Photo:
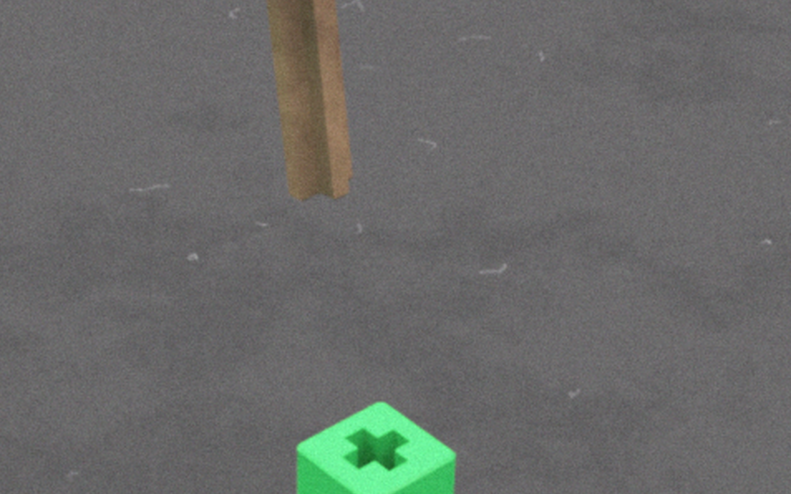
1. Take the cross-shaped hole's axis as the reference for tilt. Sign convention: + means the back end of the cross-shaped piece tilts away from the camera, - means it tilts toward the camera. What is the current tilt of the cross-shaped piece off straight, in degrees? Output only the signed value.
+6
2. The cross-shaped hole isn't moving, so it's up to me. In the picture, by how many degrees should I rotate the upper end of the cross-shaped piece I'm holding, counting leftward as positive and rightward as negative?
-6°
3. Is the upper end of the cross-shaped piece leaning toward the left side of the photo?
Yes
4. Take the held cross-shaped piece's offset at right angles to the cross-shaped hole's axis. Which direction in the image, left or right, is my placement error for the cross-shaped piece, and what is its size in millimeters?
Left, 7 mm
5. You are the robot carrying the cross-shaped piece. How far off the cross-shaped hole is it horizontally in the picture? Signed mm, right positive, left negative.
-7 mm
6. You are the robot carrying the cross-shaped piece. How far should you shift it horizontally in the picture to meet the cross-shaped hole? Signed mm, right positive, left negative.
+7 mm
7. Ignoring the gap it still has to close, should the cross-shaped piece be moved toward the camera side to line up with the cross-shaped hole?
Yes
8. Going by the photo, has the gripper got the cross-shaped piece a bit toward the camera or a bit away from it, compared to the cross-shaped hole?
A bit away from the camera, 3 mm.
